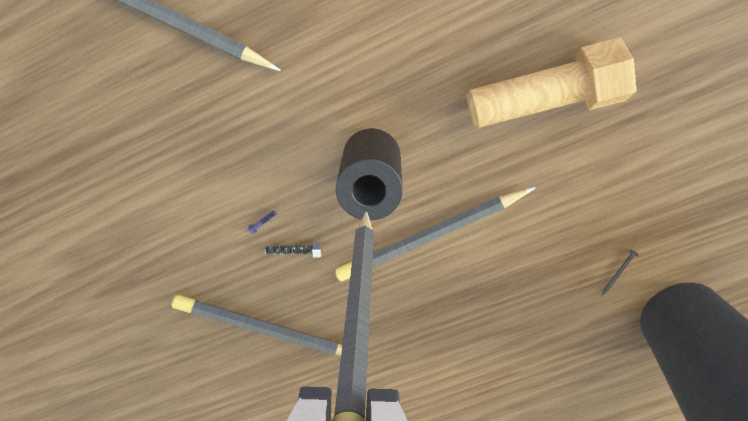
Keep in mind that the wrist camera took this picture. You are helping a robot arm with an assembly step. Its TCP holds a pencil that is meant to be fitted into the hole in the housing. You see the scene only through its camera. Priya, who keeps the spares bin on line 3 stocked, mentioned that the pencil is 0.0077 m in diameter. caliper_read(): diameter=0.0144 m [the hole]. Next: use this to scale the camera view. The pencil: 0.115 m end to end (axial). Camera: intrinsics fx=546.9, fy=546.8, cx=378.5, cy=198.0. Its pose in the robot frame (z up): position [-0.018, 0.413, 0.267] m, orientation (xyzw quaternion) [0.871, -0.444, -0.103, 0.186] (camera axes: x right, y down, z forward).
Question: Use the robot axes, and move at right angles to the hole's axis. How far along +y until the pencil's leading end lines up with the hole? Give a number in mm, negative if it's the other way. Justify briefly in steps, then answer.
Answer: Move right ≈ 0.5 mm, along [0.52, -0.86, 0.00]
Move farther from the camera ≈ 1.2 mm, along [-0.86, -0.52, 0.00]
y: 0.5 × -0.86 + 1.2 × -0.52 = -1.1 mm
Final answer: -1.1
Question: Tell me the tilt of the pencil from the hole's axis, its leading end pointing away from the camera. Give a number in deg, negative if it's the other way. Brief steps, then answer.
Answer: If it were straight, the pencil would be seen about 26° from end-on
It's seen about 26° from end-on
Its tail end leans 26 - 26 = 0°
Final answer: 0
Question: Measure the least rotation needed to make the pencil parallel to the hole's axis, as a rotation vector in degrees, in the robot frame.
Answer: [0, 0, 0]
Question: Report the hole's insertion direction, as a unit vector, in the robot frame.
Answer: [0.00, 0.00, -1.00]
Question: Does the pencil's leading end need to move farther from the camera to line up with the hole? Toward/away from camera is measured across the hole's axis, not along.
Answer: yes
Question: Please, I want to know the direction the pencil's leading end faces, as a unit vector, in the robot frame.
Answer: [0.00, 0.00, -1.00]
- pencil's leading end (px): (366, 212)
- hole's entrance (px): (369, 191)
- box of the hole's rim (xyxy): [352, 175, 385, 206]
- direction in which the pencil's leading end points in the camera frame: [0.02, -0.42, 0.91]
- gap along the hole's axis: 23.8 mm
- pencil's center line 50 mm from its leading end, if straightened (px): (360, 284)
